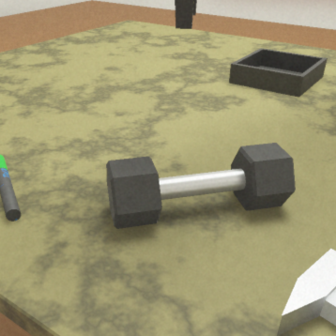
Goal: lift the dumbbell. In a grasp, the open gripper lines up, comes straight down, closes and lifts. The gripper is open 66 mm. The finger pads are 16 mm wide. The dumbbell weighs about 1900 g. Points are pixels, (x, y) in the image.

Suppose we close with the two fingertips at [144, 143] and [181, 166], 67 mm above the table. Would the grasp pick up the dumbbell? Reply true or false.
false
